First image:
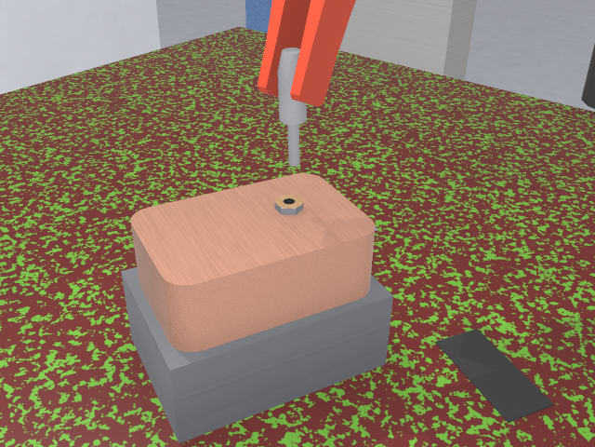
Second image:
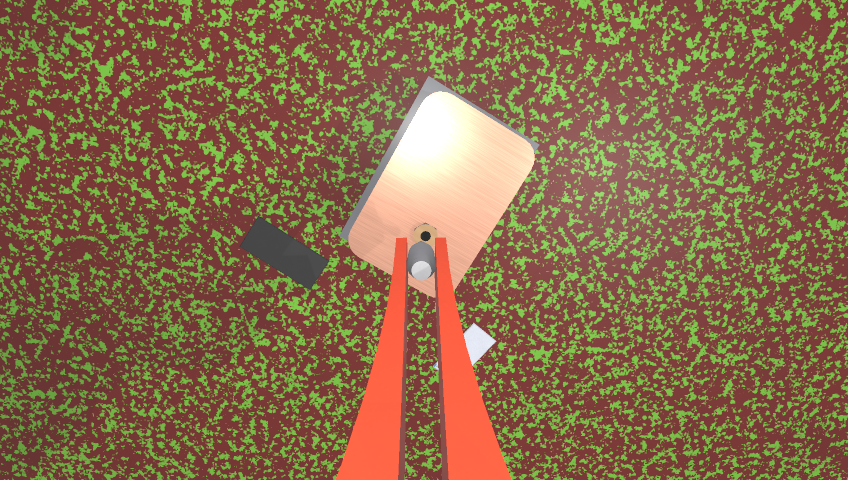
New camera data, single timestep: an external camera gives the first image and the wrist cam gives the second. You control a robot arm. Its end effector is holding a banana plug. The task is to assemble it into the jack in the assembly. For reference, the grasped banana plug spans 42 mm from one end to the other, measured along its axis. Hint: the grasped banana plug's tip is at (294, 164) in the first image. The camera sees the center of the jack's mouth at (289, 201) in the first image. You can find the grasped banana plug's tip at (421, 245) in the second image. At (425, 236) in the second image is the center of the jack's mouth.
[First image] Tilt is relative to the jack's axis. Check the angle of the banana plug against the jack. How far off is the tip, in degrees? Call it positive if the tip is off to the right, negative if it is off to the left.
+2°
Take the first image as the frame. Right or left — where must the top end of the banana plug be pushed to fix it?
It must be pushed to the right.
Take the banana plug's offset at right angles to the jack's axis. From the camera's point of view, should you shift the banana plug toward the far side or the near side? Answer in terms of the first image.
The far side
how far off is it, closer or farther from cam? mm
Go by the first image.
closer, 0.8 mm
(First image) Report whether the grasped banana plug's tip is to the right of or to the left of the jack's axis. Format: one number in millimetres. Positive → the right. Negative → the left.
+1.8
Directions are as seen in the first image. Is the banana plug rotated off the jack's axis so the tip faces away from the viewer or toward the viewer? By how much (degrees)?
3° away
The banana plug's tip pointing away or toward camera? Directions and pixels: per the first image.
away
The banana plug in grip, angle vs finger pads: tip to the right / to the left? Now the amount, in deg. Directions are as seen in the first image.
0°
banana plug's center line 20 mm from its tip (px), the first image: (292, 113)
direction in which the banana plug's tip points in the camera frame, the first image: [0.02, 0.82, 0.57]
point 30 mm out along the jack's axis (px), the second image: (426, 255)
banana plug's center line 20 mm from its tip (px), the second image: (421, 256)
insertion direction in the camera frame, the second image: [-0.01, -0.24, 0.97]
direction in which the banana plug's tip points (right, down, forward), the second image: [-0.01, -0.17, 0.99]
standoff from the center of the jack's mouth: 15.5 mm
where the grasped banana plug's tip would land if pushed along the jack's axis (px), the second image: (421, 236)
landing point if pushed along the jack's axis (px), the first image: (293, 202)
